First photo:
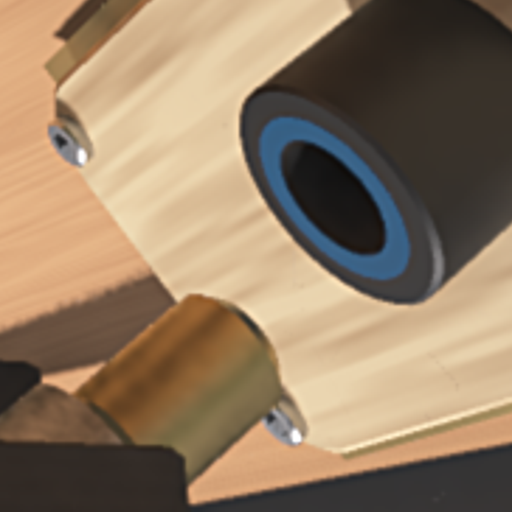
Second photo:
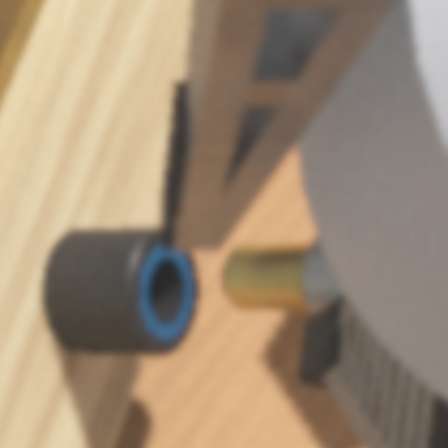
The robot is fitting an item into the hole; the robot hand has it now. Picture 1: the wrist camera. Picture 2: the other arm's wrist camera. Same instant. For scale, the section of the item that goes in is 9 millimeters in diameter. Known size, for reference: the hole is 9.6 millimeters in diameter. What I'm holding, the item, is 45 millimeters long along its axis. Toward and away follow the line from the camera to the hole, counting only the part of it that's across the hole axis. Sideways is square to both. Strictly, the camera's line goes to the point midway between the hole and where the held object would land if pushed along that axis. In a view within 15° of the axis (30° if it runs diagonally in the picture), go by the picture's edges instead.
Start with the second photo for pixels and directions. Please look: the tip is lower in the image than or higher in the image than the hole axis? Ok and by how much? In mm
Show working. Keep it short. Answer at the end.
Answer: Tip at (233, 276), hole at (166, 291)
Gap along the axis ≈ 12.1 mm
Pushed straight in, it lands at (156, 276)
Its miss has a component of 15.3 px toward the top of the picture
Scale that way ≈ 7.21 px/mm
Offset = 15.3 / 7.21 = 2.1 mm
Final answer: Higher, 2.1 mm

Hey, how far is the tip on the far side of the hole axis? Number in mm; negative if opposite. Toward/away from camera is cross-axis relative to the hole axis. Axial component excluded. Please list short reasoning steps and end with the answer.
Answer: The second photo: tip at (233, 276), hole at (166, 291)
The first photo: tip at (243, 338), hole at (332, 197)
Let g be the gap along the axis, d the offset away from the second photo's camera, and s the offset downward in the second photo
s ≈ -2.1 mm
In the second photo it looks 8.8 mm out along the axis: 0.84 g + 0.55 d = 8.8
In the first photo it looks 3.2 mm across the axis (down is positive): -0.89 d - 0.45 s = 3.2
Solving: g = 12.1 mm, d = -2.5 mm
Final answer: -2.5

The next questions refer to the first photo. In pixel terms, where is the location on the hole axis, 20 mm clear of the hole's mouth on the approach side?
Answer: (133, 364)

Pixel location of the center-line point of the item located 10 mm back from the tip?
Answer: (141, 429)

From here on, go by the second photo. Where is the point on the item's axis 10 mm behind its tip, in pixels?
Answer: (299, 277)

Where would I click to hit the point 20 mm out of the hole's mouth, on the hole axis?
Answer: (294, 293)

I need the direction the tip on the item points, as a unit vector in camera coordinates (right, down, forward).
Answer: [-0.78, -0.06, 0.62]

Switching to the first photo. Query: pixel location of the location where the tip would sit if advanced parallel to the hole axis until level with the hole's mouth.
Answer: (360, 237)
